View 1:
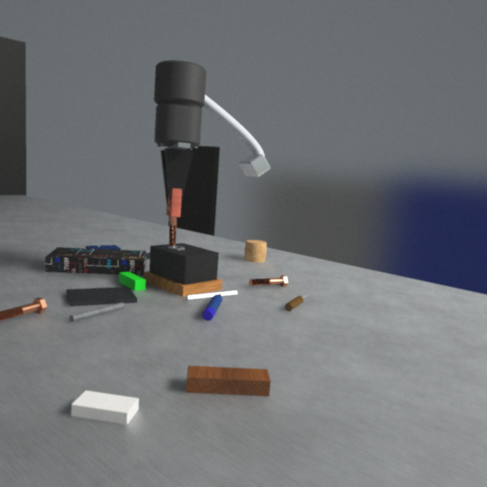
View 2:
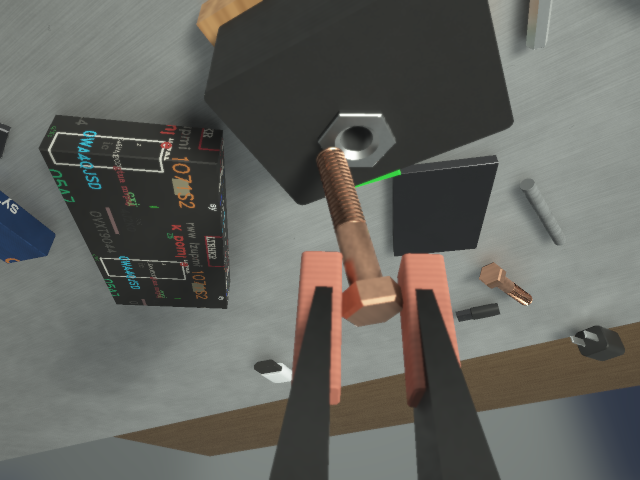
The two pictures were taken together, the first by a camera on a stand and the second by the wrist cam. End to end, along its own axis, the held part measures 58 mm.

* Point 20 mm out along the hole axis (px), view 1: x=176, y=233
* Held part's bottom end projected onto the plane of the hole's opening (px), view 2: x=330, y=153
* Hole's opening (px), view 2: x=357, y=143
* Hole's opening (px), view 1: x=176, y=247
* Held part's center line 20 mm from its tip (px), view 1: x=172, y=231

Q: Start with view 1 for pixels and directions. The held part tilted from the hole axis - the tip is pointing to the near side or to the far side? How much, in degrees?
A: Far side, 10°

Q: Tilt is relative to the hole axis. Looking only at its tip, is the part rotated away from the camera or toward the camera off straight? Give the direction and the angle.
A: Away from the camera, 10°
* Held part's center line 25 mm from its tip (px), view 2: x=347, y=216
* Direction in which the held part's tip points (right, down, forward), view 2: [-0.19, -0.82, 0.54]
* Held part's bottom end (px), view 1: x=172, y=244

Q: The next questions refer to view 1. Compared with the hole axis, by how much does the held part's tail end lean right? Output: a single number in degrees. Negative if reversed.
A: -1

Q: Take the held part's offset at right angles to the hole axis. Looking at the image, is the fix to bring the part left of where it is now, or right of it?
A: The fix is to bring it right.

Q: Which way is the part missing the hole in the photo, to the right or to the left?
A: It's missing it to the left.

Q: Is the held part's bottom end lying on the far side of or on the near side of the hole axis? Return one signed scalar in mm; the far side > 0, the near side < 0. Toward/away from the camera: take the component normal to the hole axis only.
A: 8

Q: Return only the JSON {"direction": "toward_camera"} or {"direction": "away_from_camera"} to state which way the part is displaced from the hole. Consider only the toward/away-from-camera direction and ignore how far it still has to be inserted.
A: {"direction": "away_from_camera"}
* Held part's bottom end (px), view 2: x=330, y=157
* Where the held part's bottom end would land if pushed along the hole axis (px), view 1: x=172, y=246
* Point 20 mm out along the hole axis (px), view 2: x=362, y=187
